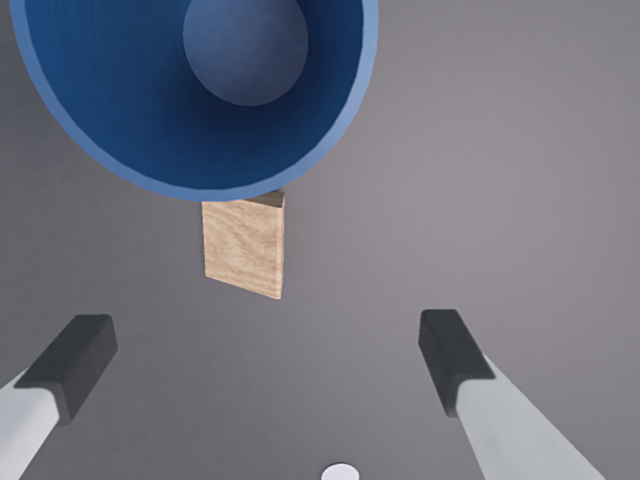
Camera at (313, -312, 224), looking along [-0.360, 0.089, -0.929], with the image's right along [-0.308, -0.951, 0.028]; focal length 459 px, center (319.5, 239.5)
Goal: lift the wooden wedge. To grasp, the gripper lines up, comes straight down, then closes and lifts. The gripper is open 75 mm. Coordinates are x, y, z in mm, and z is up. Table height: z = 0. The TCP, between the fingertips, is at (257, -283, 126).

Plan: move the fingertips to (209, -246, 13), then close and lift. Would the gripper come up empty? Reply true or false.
true

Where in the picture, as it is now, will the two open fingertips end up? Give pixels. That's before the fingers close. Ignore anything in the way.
(177, 304) and (322, 302)

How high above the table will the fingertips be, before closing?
13 mm
